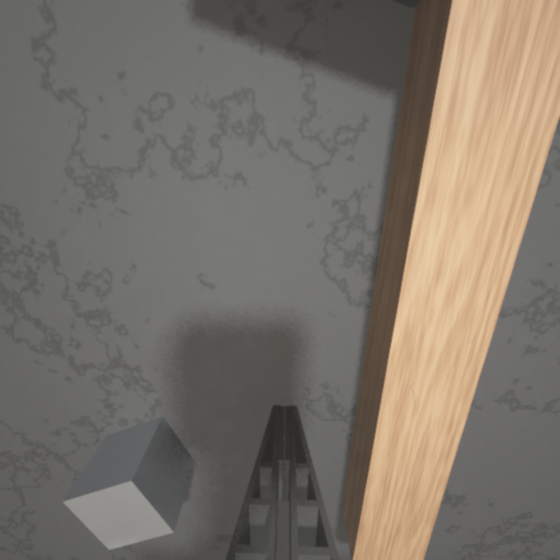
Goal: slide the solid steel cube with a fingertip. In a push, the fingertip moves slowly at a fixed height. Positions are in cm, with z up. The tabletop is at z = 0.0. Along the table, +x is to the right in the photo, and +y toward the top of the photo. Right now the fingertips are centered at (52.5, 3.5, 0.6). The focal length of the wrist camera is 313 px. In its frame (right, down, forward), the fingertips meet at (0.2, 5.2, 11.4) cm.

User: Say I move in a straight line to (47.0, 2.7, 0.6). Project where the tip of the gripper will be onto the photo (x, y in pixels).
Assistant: (138, 437)

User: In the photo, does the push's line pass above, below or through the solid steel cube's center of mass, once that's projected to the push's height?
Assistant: Above it

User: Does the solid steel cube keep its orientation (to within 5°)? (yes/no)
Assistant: no
